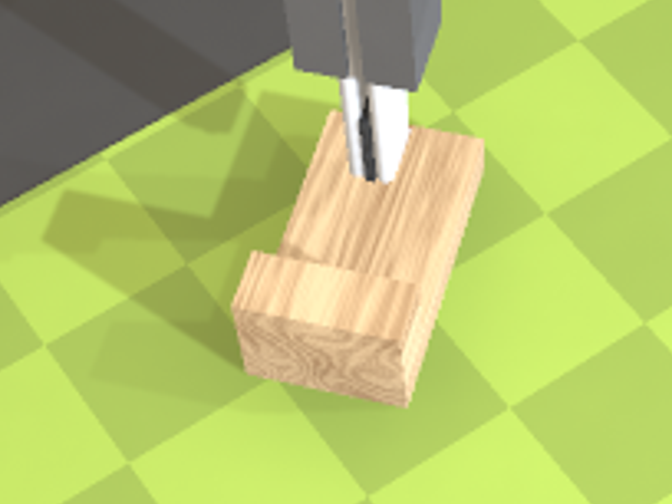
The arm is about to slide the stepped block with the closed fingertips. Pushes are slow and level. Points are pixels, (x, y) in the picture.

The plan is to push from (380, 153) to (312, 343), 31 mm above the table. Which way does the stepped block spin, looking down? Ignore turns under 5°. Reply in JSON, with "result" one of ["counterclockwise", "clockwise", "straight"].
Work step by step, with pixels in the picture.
In the picture, it goes mostly down.
The center of mass is at (358, 269). Projected to the push's height, it's at (353, 233).
The push's line passes through the center of mass.
Pushing down, through the center of mass, slides it with almost no turn.
Answer: {"result": "straight"}
